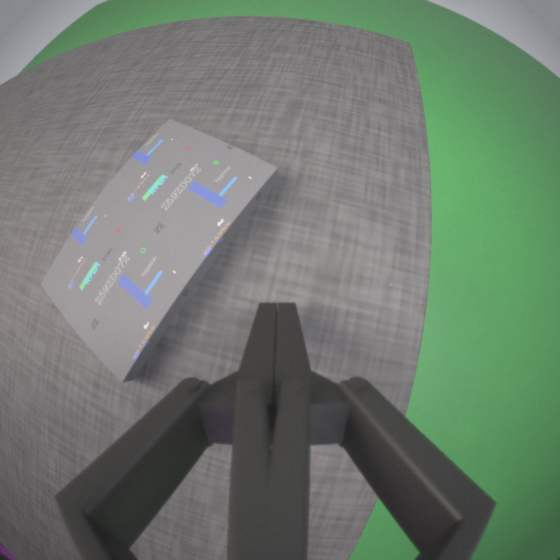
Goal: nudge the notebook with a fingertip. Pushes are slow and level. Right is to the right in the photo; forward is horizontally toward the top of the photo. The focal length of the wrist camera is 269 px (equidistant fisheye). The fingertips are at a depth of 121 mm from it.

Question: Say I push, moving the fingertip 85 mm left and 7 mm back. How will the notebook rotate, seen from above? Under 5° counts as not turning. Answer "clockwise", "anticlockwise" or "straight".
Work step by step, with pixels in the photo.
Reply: The push goes from (277, 319) to (115, 327).
In the photo, it goes mostly left.
The center of mass is at (143, 230).
The push's line passes below the center of mass.
Pushing left, below the center of mass, turns it clockwise.
Answer: clockwise
